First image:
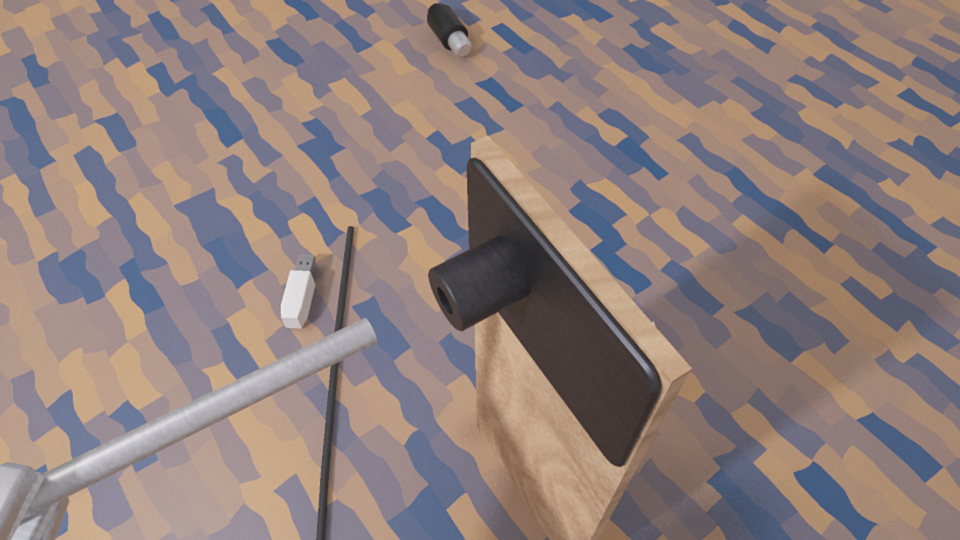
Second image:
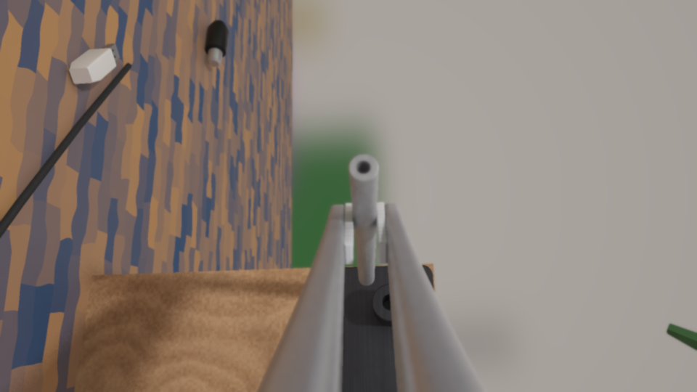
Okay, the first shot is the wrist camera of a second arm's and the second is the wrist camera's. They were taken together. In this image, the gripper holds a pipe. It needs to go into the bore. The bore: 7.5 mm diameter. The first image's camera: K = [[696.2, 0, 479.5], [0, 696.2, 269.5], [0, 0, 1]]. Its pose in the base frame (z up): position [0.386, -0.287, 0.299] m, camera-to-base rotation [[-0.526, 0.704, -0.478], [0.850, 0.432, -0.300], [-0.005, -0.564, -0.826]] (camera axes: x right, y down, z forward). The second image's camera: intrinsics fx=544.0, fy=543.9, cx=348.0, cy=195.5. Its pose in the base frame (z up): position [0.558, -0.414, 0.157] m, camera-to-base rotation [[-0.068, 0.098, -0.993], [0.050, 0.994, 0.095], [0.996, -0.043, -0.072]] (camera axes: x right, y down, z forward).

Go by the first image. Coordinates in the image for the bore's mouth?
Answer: (444, 300)
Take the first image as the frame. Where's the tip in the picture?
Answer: (371, 330)
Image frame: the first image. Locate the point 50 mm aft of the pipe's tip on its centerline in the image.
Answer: (171, 428)
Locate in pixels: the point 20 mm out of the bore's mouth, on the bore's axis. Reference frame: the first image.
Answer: (369, 339)
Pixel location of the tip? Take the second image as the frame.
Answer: (366, 277)
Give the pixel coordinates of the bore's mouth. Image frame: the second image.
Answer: (390, 302)
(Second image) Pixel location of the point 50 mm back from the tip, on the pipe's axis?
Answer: (365, 247)
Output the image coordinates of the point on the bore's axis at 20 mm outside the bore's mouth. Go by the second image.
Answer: (389, 293)
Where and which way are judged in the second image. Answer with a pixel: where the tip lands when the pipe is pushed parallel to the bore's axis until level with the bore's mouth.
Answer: (368, 285)
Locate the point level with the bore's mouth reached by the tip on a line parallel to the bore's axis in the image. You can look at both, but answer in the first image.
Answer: (431, 299)
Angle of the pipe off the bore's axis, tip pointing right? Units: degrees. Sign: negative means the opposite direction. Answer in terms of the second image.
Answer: -3
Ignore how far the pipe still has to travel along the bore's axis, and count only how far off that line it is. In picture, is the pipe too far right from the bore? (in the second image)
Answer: No
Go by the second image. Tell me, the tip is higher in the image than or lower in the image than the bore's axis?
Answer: Higher
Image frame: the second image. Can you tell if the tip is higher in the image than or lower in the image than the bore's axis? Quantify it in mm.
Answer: Higher, 8 mm
